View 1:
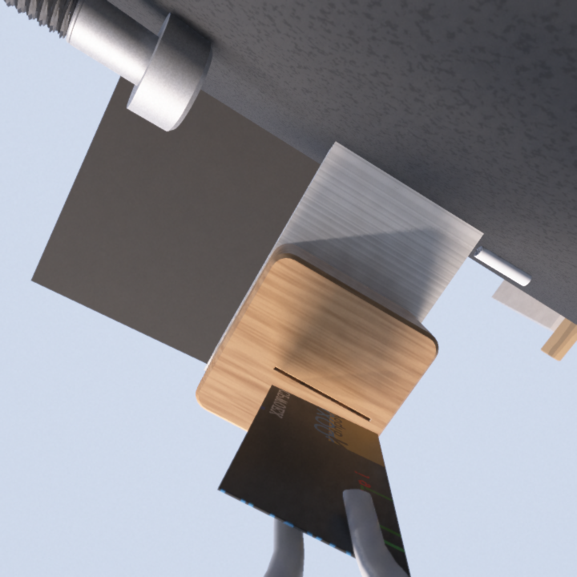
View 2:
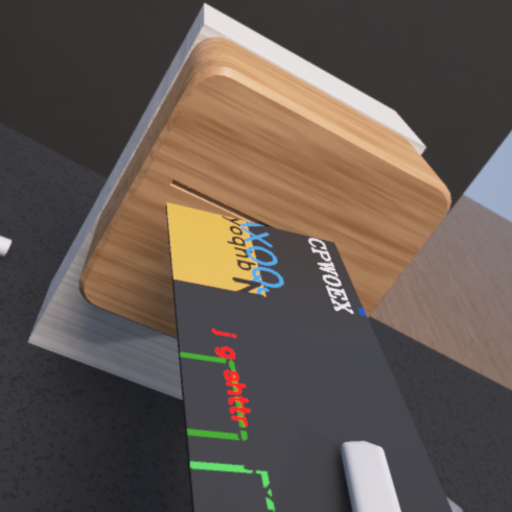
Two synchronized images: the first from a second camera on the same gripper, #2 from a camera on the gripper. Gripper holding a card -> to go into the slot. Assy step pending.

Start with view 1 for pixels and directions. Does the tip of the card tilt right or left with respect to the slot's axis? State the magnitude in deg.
right, 5°
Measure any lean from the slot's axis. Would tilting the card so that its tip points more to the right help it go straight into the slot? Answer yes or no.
no
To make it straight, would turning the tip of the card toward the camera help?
Yes
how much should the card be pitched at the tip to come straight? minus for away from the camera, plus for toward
+10°
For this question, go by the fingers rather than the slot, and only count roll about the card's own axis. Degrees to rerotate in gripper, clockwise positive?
-25°
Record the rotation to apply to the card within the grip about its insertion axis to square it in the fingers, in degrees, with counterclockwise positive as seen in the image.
+25°
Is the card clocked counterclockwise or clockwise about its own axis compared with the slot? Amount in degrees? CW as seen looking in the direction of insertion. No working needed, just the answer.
counterclockwise, 7°
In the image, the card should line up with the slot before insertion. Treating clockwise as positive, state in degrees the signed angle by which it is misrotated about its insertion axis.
-7°
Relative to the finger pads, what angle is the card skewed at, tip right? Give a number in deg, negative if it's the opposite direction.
8
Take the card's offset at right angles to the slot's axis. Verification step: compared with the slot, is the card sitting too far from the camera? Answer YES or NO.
YES
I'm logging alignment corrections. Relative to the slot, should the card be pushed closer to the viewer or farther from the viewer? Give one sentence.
It should be pushed closer to the viewer.
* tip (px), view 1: (323,409)
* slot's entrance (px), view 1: (323,394)
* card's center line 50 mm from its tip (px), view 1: (319,464)
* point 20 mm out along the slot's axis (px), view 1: (326,416)
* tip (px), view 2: (254,224)
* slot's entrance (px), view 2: (251,220)
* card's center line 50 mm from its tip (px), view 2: (294,366)
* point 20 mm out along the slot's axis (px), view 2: (257,256)
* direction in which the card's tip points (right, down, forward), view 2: [-0.18, -0.51, 0.84]
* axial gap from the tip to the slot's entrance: 8.3 mm
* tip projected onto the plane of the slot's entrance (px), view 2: (252,210)
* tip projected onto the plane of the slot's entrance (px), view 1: (322,400)
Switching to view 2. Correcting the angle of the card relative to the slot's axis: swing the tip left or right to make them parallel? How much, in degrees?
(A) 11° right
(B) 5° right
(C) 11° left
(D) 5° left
B
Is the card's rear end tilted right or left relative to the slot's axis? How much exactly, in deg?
right, 5°
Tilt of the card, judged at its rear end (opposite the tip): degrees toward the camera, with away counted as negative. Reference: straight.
-10°
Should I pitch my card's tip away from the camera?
Yes.
